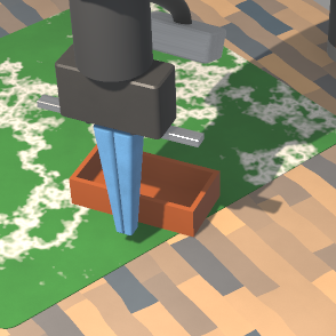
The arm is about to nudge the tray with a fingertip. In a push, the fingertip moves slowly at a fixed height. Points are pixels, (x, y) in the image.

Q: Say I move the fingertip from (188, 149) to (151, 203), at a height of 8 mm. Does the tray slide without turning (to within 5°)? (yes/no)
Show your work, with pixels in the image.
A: In the image, it goes mostly down.
The center of mass is at (145, 190).
The push's line passes right of the center of mass.
Pushing down, right of the center of mass, turns it clockwise.
Answer: no
